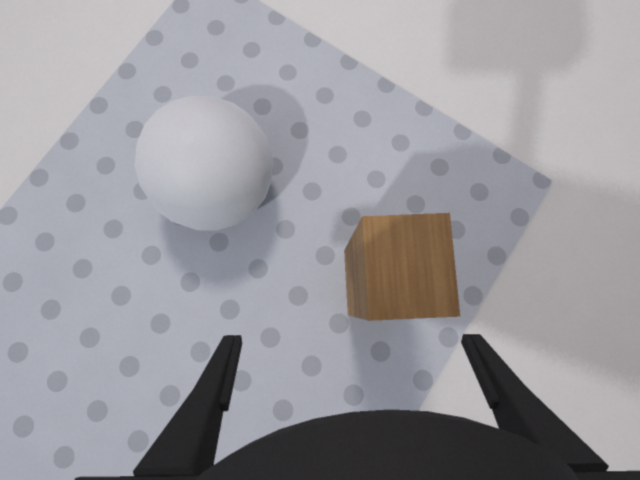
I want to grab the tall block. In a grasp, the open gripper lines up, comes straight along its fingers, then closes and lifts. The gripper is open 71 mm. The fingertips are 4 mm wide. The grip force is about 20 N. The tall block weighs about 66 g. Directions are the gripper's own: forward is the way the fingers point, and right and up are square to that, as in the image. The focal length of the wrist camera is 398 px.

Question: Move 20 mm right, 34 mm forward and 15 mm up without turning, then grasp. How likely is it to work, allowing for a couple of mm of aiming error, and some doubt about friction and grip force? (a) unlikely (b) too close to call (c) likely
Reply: c

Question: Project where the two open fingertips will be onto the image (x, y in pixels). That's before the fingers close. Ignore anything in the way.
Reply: (305, 244) and (491, 243)

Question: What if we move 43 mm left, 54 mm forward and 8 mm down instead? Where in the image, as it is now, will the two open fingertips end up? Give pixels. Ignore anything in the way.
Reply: (165, 265) and (324, 264)

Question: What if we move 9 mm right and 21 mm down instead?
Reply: (273, 382) and (475, 381)
